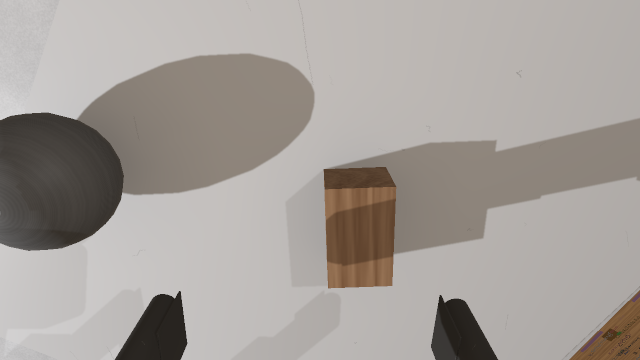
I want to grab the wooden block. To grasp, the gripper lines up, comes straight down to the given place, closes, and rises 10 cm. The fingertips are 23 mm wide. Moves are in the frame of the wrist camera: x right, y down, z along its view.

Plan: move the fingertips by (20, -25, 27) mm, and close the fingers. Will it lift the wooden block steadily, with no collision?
Yes.
